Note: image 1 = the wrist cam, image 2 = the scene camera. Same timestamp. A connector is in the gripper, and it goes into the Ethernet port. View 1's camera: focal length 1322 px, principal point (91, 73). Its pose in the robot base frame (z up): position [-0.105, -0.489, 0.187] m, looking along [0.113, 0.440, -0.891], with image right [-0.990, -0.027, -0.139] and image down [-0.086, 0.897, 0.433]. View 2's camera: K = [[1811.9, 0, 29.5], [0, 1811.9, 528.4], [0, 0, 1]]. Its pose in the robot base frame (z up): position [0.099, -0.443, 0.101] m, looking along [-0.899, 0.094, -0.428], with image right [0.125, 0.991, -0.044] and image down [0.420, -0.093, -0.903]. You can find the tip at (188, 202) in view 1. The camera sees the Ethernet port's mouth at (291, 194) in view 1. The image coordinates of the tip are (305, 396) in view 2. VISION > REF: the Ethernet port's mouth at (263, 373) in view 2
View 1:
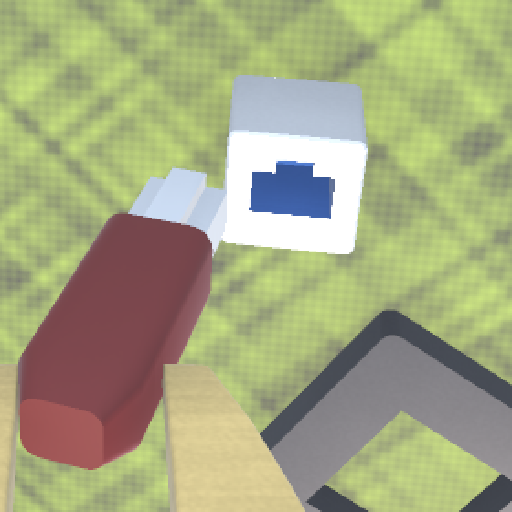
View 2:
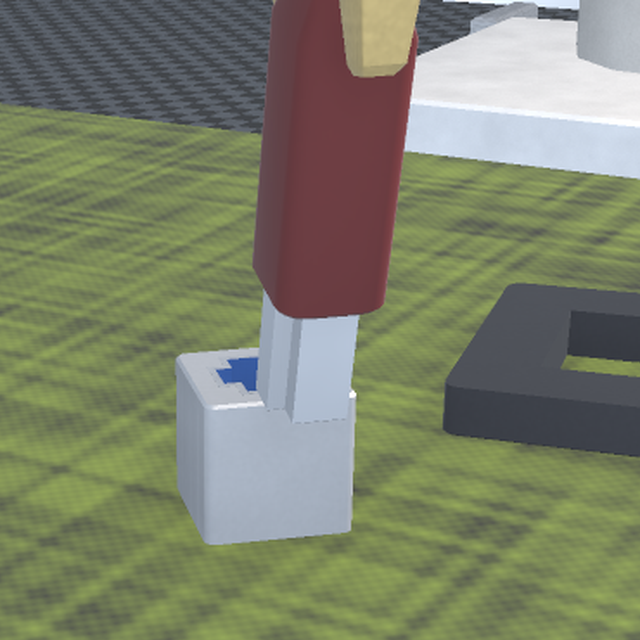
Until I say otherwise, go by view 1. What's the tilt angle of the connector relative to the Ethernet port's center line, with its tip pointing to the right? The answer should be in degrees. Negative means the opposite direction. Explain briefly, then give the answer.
Tip at (188, 202)
50 mm back along its center line: (68, 421)
If it were straight, that would be at (156, 433)
The difference has a component of 89.1 px to the left
At about 8.8 px/mm, that's 89.1 / 8.8 = 10.1 mm
Its back end leans asin(10.1 / 50) = 12° that way, so its tip points to the right
Answer: 12
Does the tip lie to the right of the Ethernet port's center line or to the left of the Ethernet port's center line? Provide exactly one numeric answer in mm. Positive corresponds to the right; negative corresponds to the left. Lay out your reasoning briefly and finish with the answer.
Tip at (188, 202), Ethernet port at (291, 194)
Gap along the axis ≈ 2.3 mm
Pushed straight in, it lands at (189, 194)
Its miss has a component of 101.6 px to the left
Scale that way ≈ 6.86 px/mm
Offset = 101.6 / 6.86 = 14.8 mm
Answer: -14.8
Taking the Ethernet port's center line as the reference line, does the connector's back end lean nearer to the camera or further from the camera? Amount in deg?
Further, 1°
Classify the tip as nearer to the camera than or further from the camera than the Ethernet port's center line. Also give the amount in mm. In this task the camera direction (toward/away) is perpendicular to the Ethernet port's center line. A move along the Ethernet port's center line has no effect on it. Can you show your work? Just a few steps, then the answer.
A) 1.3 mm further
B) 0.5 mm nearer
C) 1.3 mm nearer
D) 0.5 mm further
View 1: tip at (188, 202), Ethernet port at (291, 194)
View 2: tip at (305, 396), Ethernet port at (263, 373)
Let g be the gap along the axis, d the offset away from view 1's camera, and s the offset to the right in view 1
s ≈ -14.8 mm
In view 1 it looks 1.4 mm out along the axis: 0.51 g + 0.86 d + 0.06 s = 1.4
In view 2 it looks -2.8 mm out along the axis: 0.94 g + 0.09 d + 0.34 s = -2.8
Solving: g = 2.2 mm, d = 1.3 mm
Answer: A
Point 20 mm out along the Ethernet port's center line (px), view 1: (291, 272)
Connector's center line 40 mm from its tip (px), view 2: (338, 79)
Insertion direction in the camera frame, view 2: [0.04, 0.90, 0.43]
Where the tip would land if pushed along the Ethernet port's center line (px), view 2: (305, 414)
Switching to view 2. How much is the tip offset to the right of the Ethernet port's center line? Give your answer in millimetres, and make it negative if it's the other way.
5.2
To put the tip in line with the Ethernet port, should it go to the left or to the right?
Left
